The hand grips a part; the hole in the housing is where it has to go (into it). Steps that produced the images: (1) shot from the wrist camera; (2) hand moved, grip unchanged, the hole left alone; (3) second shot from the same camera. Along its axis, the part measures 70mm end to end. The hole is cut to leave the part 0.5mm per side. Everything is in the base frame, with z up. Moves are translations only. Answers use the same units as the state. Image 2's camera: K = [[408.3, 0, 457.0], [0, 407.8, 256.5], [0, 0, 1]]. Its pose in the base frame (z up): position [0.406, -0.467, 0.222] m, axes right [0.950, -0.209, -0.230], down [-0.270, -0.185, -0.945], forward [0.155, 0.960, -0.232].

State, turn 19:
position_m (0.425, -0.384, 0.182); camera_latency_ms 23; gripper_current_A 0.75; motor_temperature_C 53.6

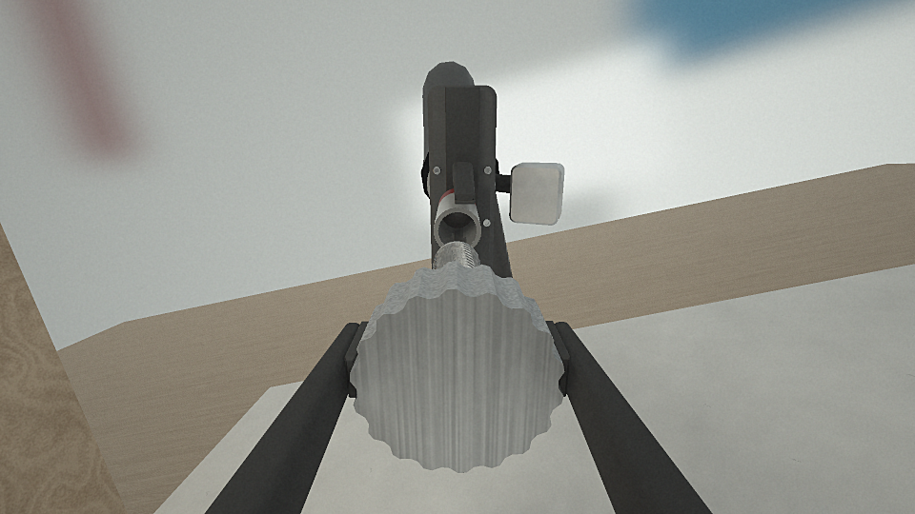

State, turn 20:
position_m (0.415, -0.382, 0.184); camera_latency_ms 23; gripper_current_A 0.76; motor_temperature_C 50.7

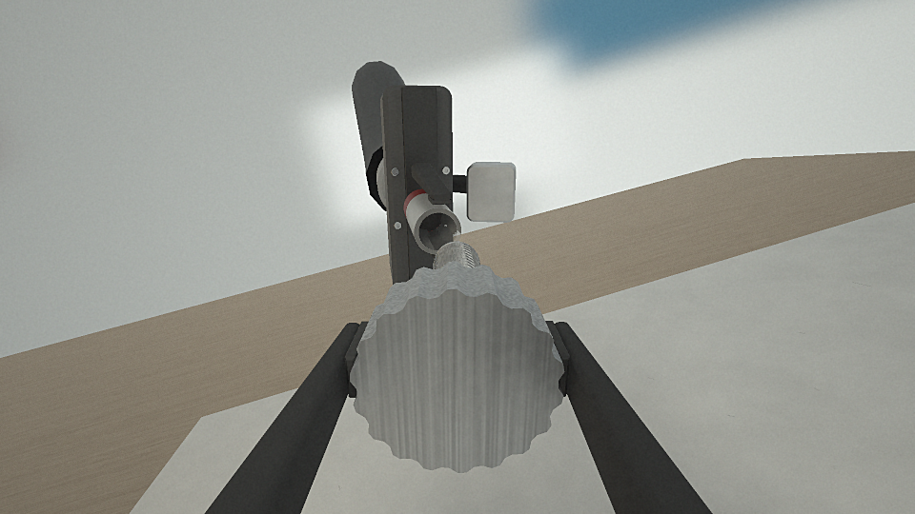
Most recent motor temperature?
50.7 C
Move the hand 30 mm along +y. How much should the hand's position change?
(0.000, 0.030, 0.000)
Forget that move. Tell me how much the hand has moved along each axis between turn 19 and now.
(-0.010, 0.002, 0.002)
